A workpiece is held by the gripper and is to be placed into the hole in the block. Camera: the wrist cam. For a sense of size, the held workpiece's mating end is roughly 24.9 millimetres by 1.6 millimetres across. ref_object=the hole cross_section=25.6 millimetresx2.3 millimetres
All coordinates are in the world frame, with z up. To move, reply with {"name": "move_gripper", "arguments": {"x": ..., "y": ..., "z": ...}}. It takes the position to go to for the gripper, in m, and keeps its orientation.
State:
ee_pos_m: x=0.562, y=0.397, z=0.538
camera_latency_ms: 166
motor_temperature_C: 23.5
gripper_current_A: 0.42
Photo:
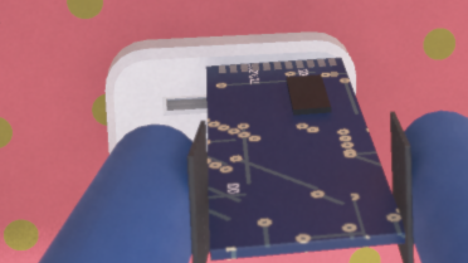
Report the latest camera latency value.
166 ms

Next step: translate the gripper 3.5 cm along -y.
{"name": "move_gripper", "arguments": {"x": 0.562, "y": 0.362, "z": 0.538}}
